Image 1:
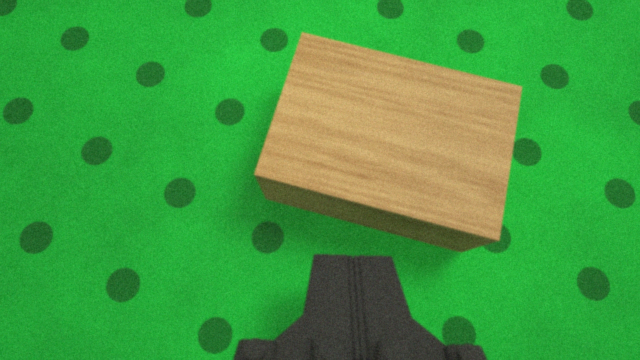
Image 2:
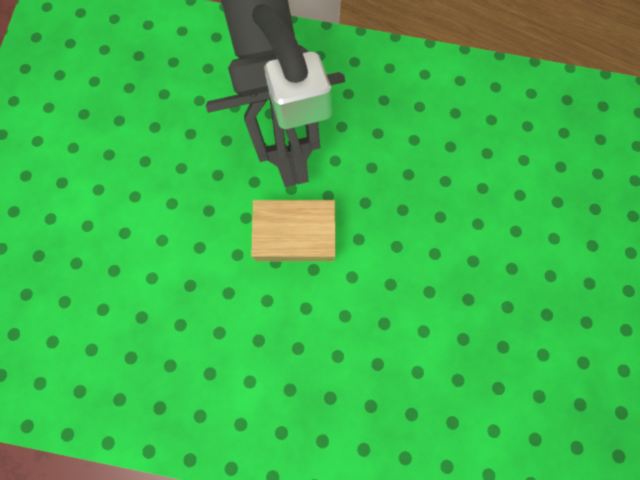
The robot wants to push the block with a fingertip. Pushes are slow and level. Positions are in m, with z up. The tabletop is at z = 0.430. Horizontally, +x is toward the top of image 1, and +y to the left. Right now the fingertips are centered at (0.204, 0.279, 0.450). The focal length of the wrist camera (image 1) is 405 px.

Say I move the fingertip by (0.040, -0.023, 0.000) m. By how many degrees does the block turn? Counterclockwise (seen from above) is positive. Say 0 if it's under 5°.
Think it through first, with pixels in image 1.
The push goes from (350, 280) to (424, 143).
In image 1, it goes mostly up.
The center of mass is at (384, 146). Projected to the push's height, it's at (388, 139).
The push's line passes right of the center of mass.
Pushing up, right of the center of mass, turns it counterclockwise.
Answer: 21
